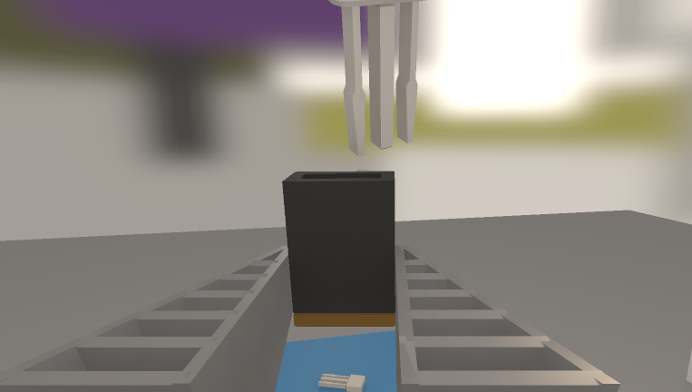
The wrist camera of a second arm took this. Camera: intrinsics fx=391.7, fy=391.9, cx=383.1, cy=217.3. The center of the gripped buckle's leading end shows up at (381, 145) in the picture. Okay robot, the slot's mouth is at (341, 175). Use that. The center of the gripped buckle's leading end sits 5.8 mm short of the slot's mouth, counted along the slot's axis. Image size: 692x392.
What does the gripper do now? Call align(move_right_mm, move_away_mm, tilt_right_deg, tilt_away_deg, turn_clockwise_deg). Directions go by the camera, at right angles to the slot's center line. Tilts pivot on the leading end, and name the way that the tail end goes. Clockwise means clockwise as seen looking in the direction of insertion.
align(-9.2, -6.2, 1, 19, 32)
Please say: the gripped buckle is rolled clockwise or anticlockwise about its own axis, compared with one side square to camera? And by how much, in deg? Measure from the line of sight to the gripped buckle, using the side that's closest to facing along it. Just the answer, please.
anticlockwise, 30.5°
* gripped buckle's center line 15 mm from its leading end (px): (381, 79)
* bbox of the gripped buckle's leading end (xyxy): [349, 135, 413, 156]
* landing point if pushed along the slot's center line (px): (381, 170)
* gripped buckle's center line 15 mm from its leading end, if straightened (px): (380, 77)
